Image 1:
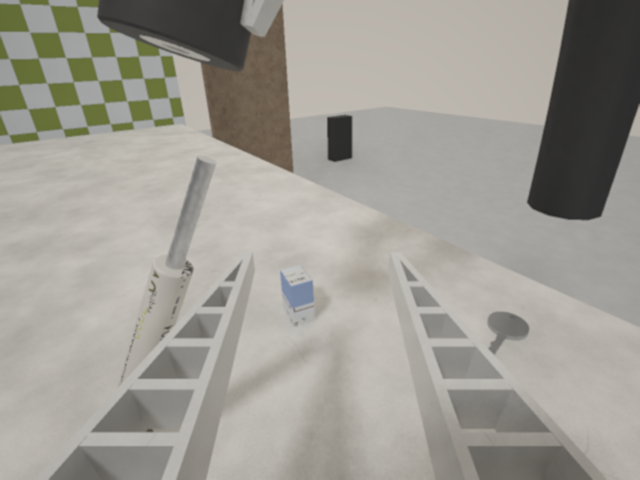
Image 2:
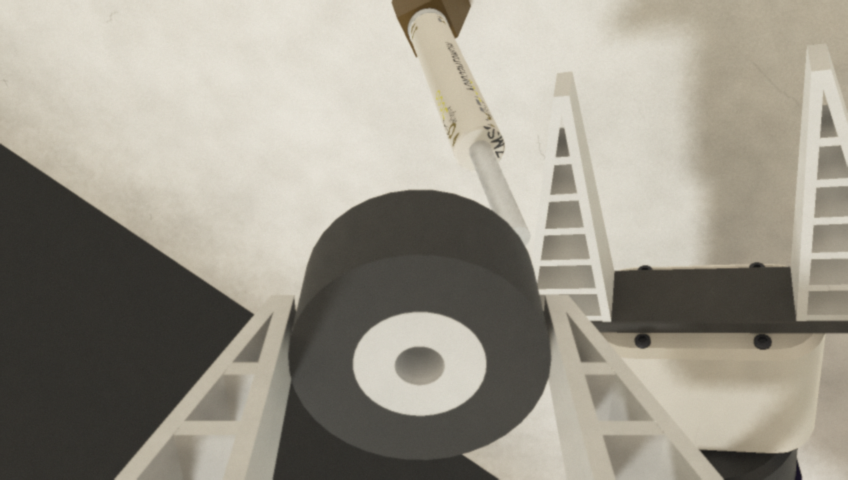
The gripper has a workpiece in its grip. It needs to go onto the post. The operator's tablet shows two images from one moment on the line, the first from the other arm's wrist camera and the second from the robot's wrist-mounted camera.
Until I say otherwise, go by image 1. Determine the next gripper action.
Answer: Tilt the workpiece's back end 5° to the right and 8° toward the viewer, pivoting on its leading end. Move the workpiece 17 mm to the right and 21 mm toward the viewer. Then slide it straight on.
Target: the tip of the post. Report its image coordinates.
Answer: (207, 159)
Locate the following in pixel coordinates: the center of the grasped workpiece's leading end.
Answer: (176, 49)
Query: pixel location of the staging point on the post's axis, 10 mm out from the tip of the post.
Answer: (216, 128)
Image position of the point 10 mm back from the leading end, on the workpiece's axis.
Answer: (181, 14)
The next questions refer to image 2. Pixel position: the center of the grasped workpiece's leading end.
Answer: (419, 289)
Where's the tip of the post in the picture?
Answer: (517, 238)
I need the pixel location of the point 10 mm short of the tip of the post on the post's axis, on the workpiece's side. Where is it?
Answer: (529, 265)
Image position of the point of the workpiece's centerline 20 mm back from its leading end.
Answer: (419, 359)
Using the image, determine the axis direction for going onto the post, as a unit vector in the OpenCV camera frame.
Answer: [-0.15, -0.58, 0.80]
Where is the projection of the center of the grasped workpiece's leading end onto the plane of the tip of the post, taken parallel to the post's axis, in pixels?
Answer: (402, 214)
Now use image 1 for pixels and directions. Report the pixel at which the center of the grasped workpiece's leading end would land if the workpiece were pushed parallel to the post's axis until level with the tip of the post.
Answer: (157, 124)
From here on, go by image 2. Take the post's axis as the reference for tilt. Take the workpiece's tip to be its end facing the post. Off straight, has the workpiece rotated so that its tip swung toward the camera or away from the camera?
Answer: Away from the camera
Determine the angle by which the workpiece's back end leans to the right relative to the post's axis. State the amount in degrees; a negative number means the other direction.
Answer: -7
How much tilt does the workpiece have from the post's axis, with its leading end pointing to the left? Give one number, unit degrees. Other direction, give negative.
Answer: -7
